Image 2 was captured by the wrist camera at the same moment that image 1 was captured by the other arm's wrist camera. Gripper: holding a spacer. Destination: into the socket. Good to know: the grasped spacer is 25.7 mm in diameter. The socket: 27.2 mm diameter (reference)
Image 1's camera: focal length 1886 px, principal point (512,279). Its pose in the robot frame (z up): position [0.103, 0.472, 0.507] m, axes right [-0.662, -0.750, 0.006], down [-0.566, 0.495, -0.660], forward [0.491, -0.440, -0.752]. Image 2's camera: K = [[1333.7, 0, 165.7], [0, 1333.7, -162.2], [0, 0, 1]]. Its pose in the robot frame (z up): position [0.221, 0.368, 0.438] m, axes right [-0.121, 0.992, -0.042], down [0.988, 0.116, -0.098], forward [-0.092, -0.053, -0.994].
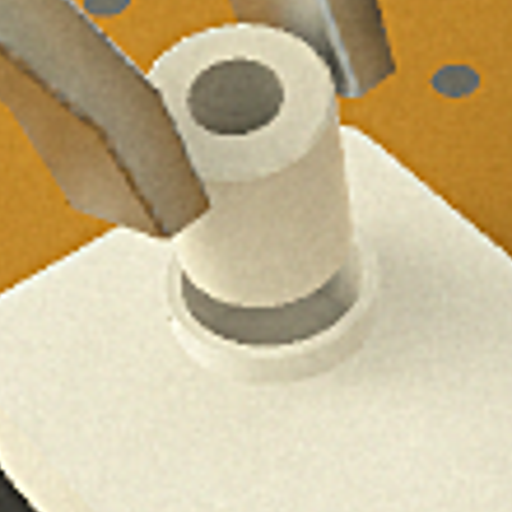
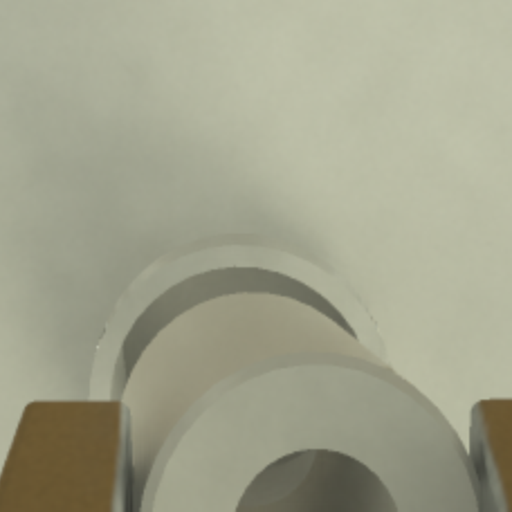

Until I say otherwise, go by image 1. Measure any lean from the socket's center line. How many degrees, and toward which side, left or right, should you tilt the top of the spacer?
2 degrees, right

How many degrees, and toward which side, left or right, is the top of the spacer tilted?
2 degrees, left

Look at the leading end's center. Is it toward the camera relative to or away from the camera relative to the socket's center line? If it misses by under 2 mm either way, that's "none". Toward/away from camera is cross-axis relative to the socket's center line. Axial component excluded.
none

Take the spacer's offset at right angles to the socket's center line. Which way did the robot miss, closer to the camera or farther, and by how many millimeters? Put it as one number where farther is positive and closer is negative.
-0.9 mm

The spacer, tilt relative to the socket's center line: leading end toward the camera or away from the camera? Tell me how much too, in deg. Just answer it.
9 degrees away
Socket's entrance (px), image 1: (272,275)
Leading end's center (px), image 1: (264,231)
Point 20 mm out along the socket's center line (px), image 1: (260,181)
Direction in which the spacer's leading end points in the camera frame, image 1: [0.01, 0.53, 0.84]
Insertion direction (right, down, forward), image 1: [-0.01, 0.66, 0.75]
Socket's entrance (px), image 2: (242,402)
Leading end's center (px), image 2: (252,434)
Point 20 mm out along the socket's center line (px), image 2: (245,476)
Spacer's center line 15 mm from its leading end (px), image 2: (278,478)
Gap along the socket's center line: 10.8 mm
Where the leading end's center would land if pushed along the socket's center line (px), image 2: (250,398)
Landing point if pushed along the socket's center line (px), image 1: (270,280)
